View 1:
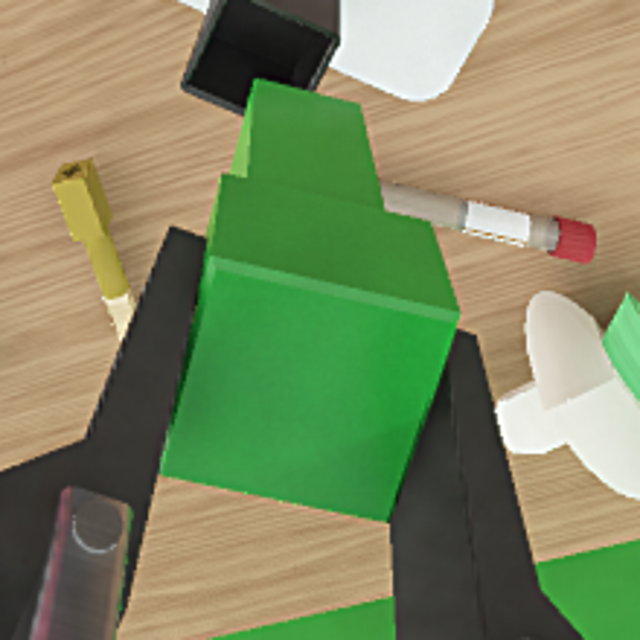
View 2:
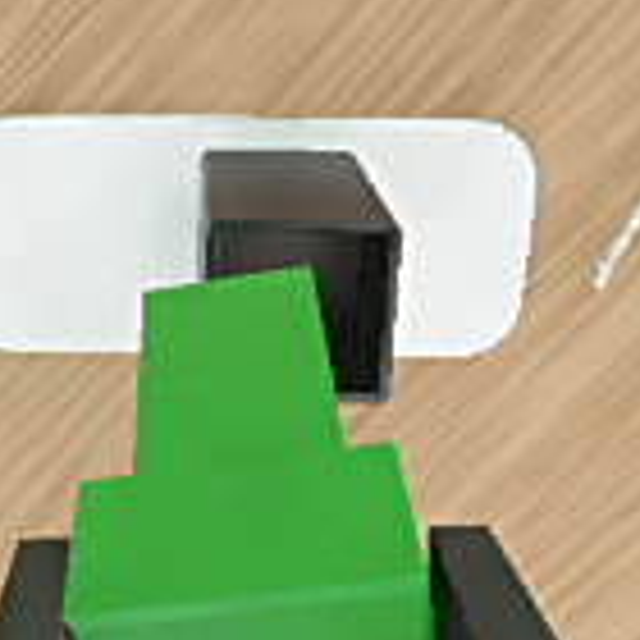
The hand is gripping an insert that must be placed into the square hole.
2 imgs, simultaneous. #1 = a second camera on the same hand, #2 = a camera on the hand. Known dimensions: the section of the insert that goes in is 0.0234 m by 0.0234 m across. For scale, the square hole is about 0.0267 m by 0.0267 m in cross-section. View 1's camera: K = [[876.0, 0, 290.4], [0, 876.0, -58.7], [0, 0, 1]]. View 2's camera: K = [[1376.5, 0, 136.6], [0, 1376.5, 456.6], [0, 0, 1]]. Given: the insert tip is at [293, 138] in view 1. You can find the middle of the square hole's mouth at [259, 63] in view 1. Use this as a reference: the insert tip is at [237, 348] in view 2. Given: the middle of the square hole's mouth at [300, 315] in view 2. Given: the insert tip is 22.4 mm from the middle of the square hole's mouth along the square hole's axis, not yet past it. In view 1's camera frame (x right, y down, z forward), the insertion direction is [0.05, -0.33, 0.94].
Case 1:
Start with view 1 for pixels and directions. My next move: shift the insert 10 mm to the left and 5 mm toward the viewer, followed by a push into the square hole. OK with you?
No. Swing the insert's rear end 2.8 degrees to the left and 8.0 degrees away from the viewer, pivoting on its leading end. Turn it 10.0 degrees clockwise, as seen from its rear end. Then make that move, and guide it straight in.
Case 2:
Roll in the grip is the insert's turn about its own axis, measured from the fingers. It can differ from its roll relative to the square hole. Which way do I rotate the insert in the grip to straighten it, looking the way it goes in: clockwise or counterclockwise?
clockwise
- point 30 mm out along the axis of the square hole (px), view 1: [246, 129]
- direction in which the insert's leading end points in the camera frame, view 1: [-0.01, -0.20, 0.98]
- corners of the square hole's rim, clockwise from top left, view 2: [219, 231], [391, 233], [378, 394], [214, 392]
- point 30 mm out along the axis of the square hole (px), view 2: [319, 380]
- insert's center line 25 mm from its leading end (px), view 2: [243, 439]
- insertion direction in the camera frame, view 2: [0.02, -0.40, 0.92]
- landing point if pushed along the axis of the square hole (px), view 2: [230, 302]
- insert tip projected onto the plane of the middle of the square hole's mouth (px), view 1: [298, 88]
